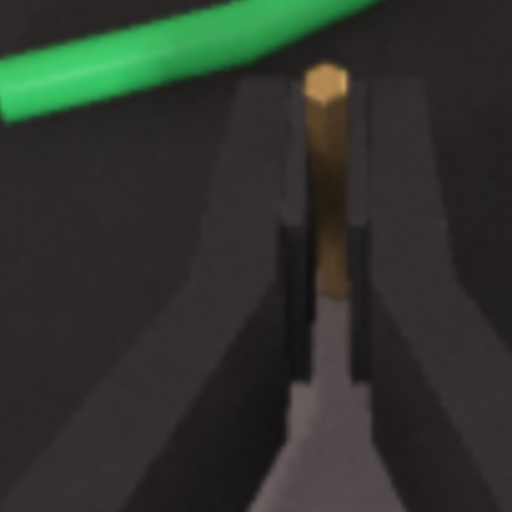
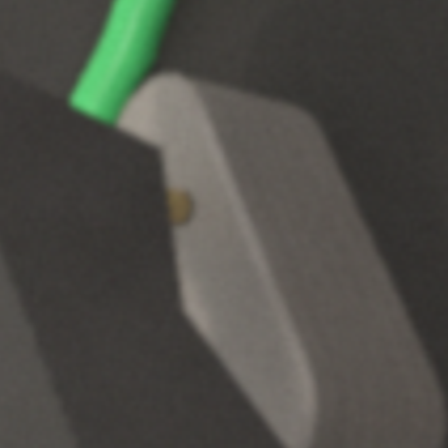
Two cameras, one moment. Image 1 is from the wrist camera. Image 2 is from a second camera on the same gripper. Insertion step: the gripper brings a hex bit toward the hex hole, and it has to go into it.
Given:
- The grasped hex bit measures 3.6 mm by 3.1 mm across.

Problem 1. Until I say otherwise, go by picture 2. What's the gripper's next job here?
It's lined up and straight, so push it straight in.
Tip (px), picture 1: [338, 282]
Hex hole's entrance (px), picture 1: [338, 283]
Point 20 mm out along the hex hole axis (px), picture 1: [331, 176]
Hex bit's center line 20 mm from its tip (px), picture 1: [331, 175]
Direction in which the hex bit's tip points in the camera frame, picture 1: [0.00, 0.47, 0.88]
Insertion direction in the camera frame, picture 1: [0.00, 0.47, 0.88]
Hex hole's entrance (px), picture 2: [182, 208]
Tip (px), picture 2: [181, 208]
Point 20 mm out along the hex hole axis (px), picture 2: [18, 176]
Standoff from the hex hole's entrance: 0 mm
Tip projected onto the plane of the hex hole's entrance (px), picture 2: [182, 208]
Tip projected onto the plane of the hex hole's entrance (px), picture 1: [338, 282]
